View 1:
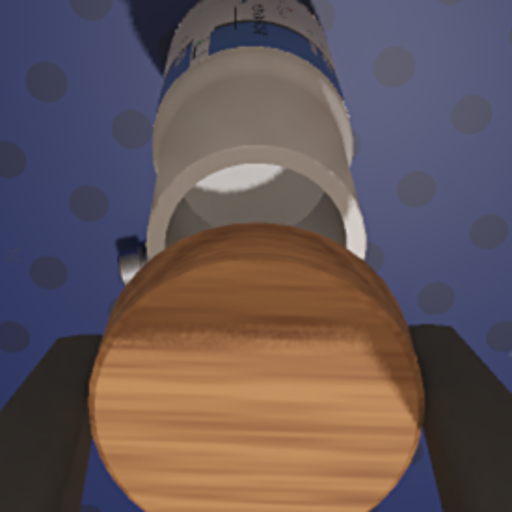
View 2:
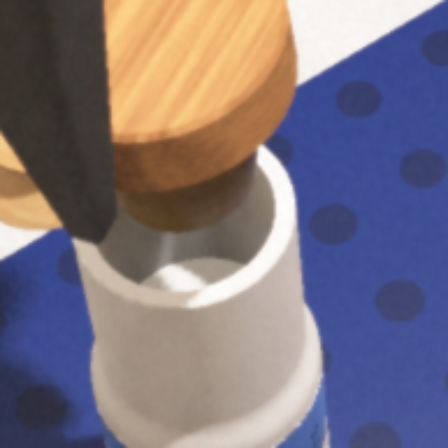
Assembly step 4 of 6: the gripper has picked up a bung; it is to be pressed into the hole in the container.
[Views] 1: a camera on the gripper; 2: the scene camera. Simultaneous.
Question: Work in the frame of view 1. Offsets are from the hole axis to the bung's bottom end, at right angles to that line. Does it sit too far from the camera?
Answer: Yes.
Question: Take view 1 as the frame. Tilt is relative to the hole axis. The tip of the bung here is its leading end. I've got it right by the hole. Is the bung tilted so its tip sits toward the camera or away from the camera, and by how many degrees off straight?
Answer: Tip away from the camera, 3.8°
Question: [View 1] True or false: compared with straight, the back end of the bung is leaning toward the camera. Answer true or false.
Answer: true
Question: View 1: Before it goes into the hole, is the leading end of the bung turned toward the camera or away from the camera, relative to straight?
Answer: away
